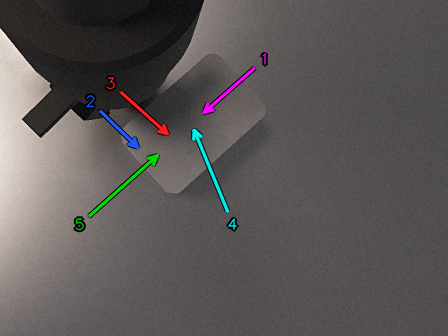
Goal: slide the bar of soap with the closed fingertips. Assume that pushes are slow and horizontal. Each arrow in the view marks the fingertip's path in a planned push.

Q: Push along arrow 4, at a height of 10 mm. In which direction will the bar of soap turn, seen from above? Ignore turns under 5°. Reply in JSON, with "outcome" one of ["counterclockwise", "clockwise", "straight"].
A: {"outcome": "straight"}
